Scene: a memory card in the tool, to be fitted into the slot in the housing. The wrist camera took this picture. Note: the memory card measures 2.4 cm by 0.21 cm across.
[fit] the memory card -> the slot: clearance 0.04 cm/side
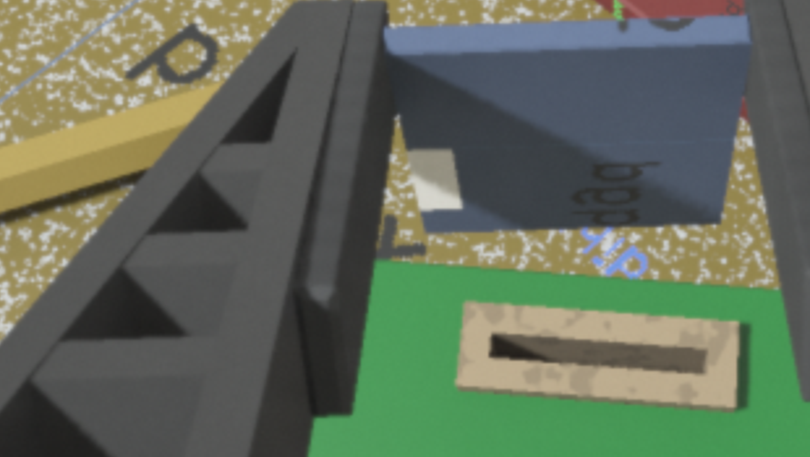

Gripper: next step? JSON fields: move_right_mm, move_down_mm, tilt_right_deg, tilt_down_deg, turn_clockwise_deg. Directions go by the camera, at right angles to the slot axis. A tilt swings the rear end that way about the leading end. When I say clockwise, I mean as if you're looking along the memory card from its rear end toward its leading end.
{"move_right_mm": 1.7, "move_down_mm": -2.6, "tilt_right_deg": -1, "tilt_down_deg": 5, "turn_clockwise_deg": 6}
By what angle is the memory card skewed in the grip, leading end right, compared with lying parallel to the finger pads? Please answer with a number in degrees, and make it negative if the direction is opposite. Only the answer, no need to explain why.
-1
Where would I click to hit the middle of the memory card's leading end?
(572,218)
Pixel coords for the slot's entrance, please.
(597,353)
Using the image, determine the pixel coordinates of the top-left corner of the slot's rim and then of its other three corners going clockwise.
(491,332), (707,349), (706,375), (488,358)
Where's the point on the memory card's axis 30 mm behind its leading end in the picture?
(567,47)
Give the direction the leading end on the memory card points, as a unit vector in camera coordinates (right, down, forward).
[0.04, 0.46, 0.89]
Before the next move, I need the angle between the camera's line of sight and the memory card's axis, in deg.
22°
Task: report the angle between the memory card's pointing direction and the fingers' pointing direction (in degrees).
57°
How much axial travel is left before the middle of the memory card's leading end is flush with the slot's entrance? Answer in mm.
Hard to tell from nearly end-on: roughly 57 to 78 mm. A side view would settle it.
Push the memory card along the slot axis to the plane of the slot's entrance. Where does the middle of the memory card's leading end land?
(582,376)
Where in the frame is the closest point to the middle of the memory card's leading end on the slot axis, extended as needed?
(593,187)
